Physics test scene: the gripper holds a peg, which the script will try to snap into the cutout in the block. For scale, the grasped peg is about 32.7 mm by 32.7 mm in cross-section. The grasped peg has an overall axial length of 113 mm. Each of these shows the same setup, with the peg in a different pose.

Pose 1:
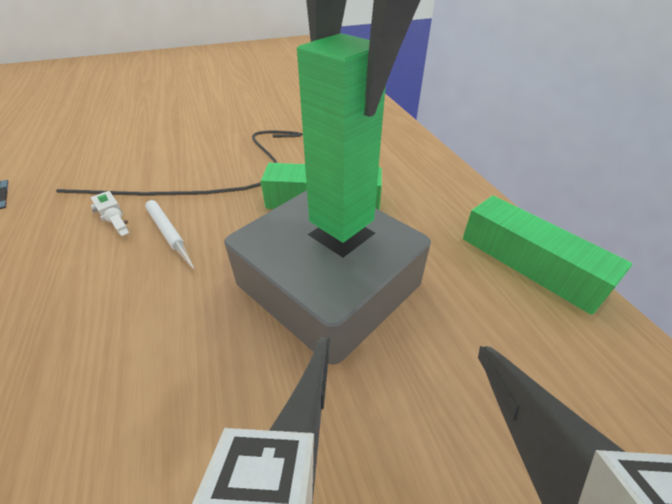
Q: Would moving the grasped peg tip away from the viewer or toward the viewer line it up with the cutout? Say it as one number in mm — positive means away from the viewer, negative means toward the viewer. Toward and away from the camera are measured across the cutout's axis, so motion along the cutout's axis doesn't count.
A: 0.0
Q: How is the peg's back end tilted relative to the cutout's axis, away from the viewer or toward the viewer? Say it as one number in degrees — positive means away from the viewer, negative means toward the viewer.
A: 0
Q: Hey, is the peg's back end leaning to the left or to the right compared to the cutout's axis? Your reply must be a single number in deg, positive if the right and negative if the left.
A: 0
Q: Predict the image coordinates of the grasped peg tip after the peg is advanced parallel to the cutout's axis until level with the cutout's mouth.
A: (341, 233)

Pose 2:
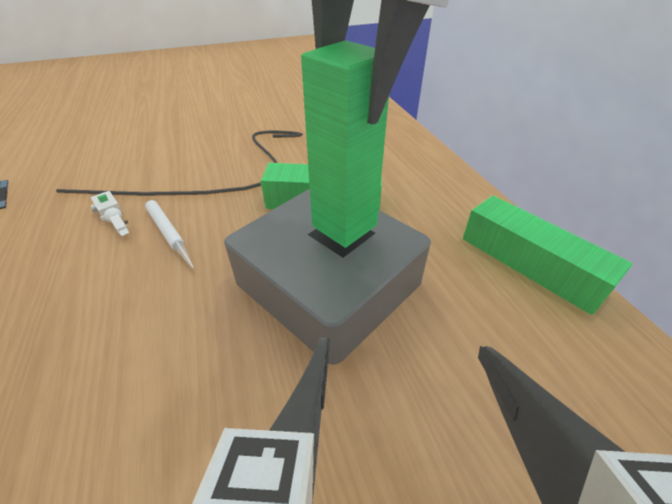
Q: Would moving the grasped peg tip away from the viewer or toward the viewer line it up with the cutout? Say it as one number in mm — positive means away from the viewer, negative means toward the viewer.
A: 1.6
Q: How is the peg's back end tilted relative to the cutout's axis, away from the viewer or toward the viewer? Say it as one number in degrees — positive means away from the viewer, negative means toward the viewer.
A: 0
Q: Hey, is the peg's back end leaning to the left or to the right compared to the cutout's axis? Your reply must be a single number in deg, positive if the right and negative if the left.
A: 0
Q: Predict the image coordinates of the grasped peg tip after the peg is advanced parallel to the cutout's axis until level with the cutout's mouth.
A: (344, 235)

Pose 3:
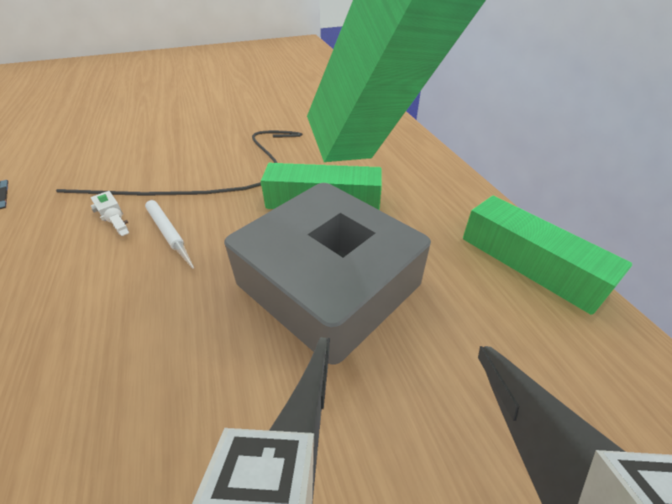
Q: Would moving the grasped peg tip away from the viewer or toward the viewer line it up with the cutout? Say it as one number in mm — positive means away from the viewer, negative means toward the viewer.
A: -4.3
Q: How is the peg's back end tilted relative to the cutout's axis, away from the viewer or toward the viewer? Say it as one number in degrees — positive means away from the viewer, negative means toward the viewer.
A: -22
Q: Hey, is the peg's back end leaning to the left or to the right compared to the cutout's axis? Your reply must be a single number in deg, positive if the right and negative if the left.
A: 21
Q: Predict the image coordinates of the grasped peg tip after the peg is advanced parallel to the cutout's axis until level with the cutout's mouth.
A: (338, 229)

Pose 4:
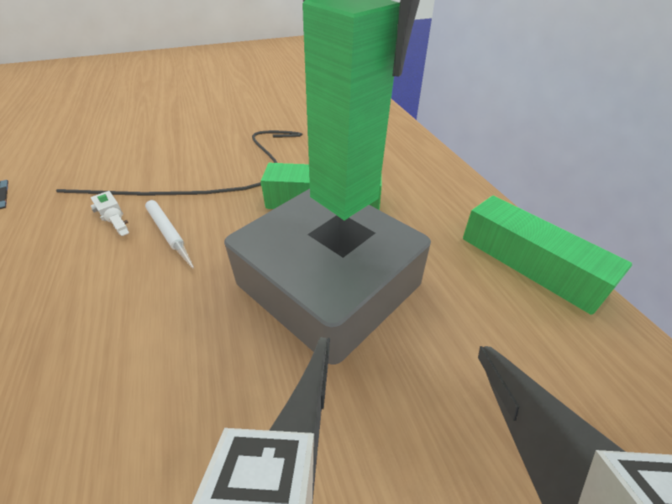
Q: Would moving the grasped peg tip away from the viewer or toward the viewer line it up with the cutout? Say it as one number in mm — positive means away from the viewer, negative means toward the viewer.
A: -1.7
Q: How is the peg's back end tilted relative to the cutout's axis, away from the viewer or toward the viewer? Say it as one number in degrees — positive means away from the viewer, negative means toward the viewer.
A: -2
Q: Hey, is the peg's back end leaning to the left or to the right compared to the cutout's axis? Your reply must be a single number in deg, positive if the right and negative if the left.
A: 1
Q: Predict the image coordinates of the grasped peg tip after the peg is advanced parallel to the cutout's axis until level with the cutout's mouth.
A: (343, 232)

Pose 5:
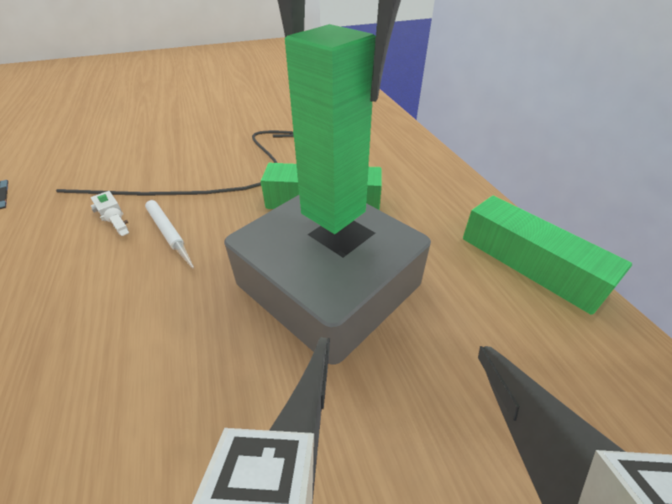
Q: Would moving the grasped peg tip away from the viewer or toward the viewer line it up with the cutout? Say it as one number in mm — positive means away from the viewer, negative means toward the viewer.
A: -5.1
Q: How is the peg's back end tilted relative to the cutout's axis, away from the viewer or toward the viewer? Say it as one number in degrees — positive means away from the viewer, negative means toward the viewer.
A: -1
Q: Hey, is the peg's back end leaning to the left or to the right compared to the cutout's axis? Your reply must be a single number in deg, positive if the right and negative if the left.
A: 0
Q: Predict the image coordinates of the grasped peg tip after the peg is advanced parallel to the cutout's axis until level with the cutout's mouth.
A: (333, 229)

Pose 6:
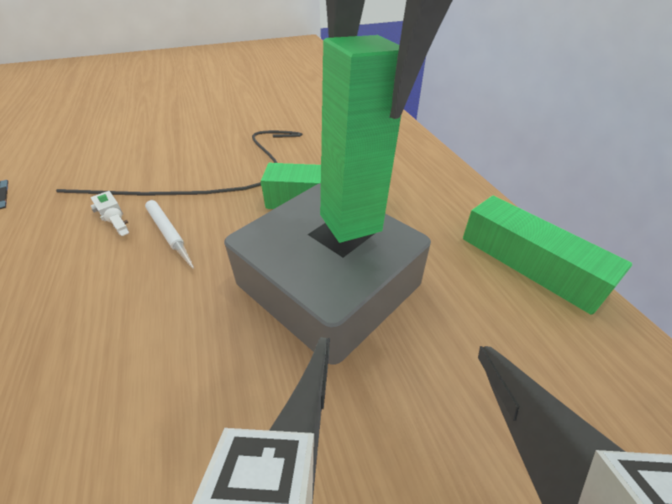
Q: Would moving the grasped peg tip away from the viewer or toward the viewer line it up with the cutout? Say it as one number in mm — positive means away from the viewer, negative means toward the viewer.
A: 2.9
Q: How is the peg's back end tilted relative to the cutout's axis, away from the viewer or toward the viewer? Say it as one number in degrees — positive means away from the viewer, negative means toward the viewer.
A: 2
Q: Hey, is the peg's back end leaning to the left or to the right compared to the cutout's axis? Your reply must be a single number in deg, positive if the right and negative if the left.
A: 3
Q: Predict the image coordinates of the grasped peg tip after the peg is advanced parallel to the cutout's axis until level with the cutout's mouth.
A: (350, 236)

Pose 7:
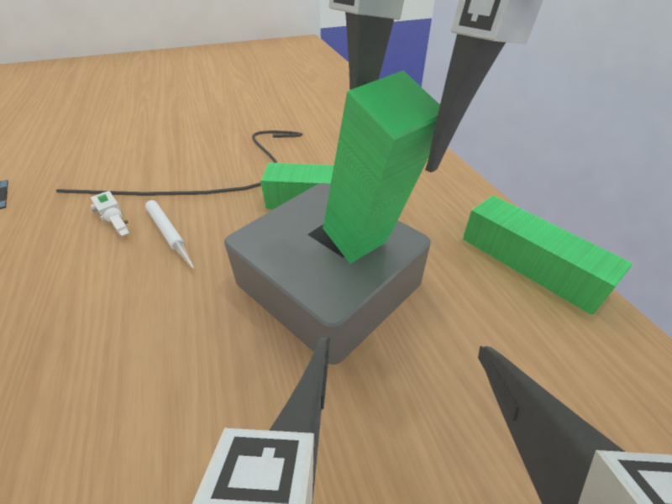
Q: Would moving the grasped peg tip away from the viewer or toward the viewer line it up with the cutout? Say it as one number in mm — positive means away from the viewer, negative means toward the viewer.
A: 8.7
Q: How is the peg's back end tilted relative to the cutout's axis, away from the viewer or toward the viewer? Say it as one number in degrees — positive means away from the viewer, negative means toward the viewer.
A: -17
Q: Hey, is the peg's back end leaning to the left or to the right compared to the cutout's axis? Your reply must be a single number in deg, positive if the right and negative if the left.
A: 8
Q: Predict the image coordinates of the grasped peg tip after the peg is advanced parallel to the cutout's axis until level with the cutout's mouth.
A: (354, 242)

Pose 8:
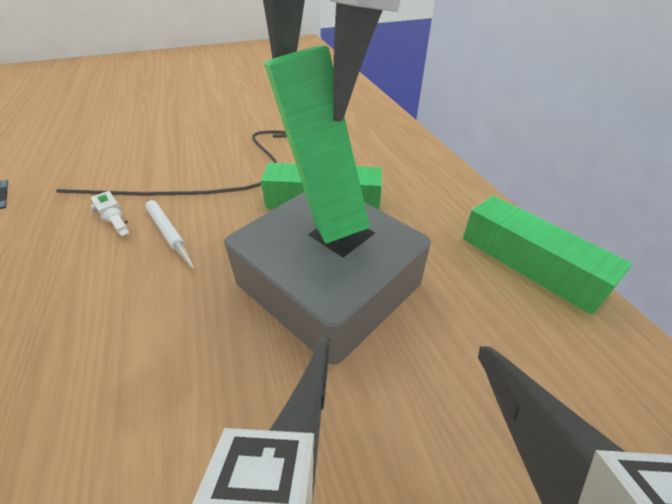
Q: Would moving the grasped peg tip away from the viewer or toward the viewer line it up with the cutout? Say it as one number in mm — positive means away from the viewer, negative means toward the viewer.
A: 0.0
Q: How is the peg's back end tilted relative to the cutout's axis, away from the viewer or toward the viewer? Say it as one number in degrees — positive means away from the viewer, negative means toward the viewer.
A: 11
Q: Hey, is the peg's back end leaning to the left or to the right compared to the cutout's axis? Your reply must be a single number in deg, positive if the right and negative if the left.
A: -14
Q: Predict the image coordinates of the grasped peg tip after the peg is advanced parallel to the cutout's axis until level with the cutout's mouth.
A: (341, 233)
